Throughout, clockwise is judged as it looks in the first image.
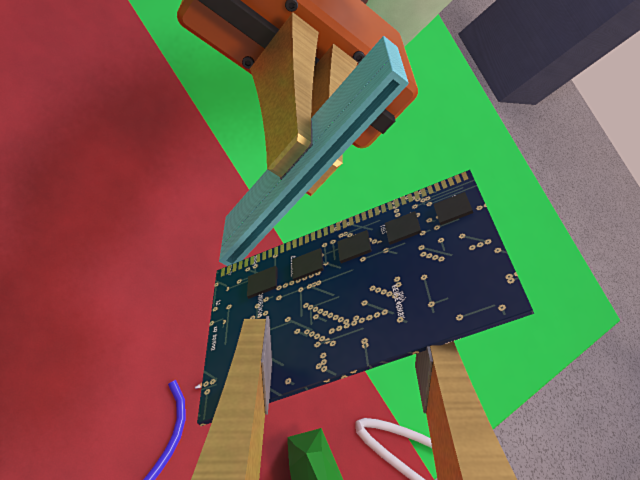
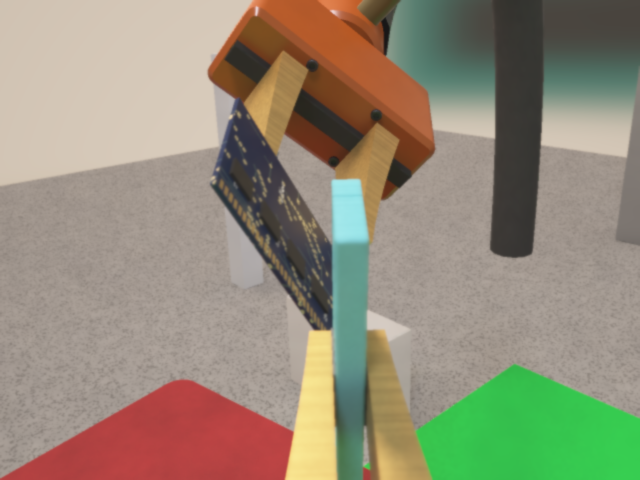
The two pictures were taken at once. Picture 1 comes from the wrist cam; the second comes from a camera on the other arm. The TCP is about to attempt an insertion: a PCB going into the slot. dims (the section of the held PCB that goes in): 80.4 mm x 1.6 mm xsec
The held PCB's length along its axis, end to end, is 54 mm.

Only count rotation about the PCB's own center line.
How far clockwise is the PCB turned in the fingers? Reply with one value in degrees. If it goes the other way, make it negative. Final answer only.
-25

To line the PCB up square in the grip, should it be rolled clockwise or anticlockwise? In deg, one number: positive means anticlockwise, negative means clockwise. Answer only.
-25
